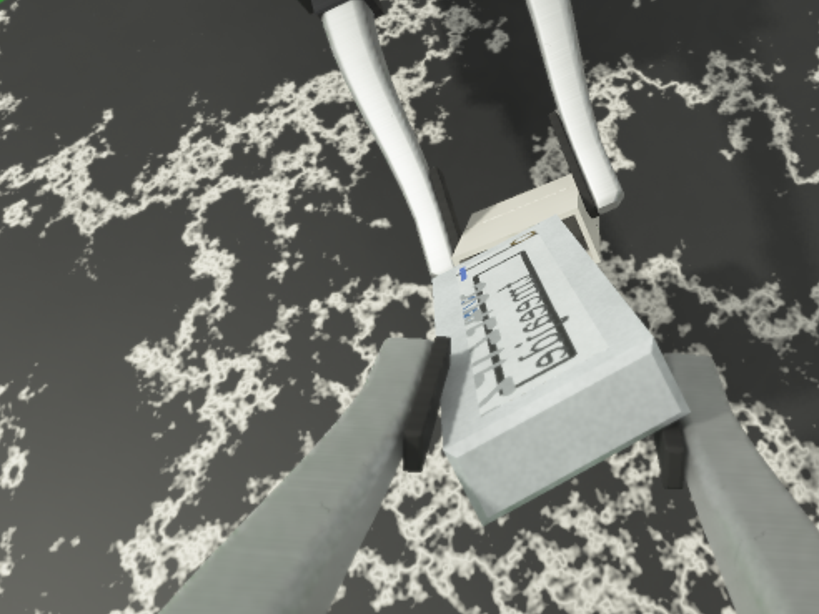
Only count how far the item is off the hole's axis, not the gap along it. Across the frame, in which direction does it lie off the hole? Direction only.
left
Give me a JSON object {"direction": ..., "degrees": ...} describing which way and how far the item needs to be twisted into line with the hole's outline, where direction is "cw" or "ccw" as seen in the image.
{"direction": "cw", "degrees": 4}
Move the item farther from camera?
Yes
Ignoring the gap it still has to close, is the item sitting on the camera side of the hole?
Yes
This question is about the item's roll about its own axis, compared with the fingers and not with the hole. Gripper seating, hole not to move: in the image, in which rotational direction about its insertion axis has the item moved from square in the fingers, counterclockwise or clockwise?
Counterclockwise
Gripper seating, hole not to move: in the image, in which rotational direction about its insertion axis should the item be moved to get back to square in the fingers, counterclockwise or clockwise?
Clockwise
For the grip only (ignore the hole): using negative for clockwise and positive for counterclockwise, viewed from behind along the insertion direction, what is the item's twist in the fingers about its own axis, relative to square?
29°
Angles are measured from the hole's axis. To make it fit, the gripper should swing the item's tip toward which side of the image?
Right
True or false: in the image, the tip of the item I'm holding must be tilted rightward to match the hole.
True
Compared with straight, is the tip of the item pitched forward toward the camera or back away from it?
The tip is pitched back away from the camera.
